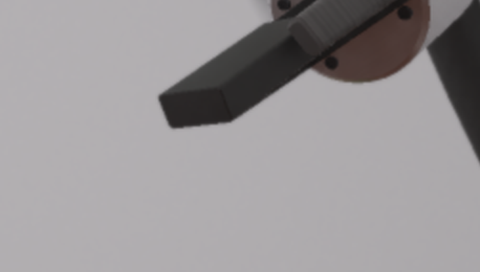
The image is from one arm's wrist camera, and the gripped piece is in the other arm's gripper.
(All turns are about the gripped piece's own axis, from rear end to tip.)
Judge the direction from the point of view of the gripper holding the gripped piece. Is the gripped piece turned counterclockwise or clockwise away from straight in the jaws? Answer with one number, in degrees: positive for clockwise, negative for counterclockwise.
-22
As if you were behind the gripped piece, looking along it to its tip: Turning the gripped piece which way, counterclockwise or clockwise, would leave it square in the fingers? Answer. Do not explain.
Clockwise
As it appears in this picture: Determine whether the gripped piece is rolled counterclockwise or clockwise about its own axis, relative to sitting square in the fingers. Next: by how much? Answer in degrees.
22° clockwise
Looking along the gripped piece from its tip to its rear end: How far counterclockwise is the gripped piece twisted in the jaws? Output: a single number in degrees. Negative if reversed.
-22
